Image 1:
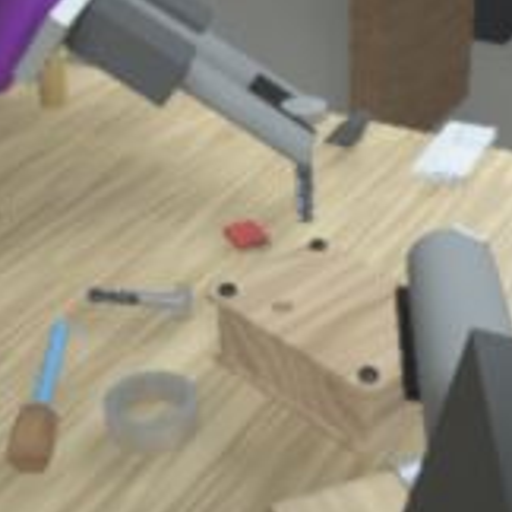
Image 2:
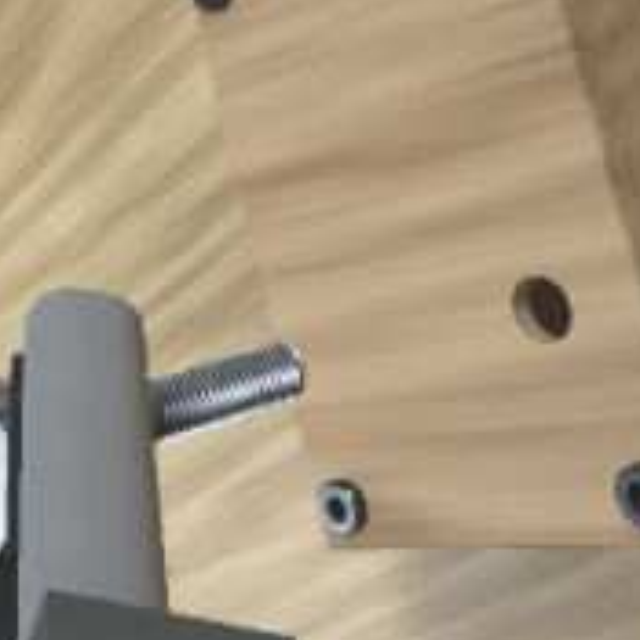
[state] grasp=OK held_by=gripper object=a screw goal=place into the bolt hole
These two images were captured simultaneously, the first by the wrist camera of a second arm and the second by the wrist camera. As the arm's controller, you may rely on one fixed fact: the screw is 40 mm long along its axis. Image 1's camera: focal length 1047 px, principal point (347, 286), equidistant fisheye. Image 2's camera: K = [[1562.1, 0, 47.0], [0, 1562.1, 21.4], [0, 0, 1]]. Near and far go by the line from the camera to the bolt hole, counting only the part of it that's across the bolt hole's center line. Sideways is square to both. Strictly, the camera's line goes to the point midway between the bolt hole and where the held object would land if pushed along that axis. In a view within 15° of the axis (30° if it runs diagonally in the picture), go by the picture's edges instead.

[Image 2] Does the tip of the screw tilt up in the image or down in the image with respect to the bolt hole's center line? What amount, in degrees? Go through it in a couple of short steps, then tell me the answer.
Tip at (285, 370)
10 mm back along its center line: (215, 392)
If it were straight, that would be at (215, 392)
The difference has a component of 0.0 px down in the image
At about 10.58 px/mm, that's 0.0 / 10.58 = 0.0 mm
Its rear end leans asin(0.0 / 10) = 0° that way
=> 0°

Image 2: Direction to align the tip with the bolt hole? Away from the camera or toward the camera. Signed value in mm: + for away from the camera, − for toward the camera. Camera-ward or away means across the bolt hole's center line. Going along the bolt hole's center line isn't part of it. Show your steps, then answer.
Image 2: tip at (285, 370), bolt hole at (541, 310)
Image 1: tip at (305, 219), bolt hole at (282, 306)
Let g be the gap along the axis, d the offset away from image 2's camera, and s the offset downward in image 2
s ≈ -2.0 mm
In image 2 it looks 25.8 mm out along the axis: 0.6 g + 0.8 d + 0.01 s = 25.8
In image 1 it looks 27.8 mm out along the axis: 0.84 g + 0.41 d + 0.37 s = 27.8
Solving: g = 28.7 mm, d = 10.7 mm
=> -10.7
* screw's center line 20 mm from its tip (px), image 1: (304, 163)
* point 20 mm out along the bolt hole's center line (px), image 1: (280, 254)
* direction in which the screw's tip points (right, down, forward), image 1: [0.00, 0.85, 0.53]
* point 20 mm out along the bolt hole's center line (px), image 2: (424, 348)
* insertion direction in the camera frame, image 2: [0.78, -0.08, 0.62]
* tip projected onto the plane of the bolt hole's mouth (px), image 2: (462, 315)
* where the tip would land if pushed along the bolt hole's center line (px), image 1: (306, 295)

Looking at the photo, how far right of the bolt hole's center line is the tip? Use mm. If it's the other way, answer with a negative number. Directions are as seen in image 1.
8.4

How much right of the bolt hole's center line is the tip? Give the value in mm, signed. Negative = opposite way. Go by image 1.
8.4
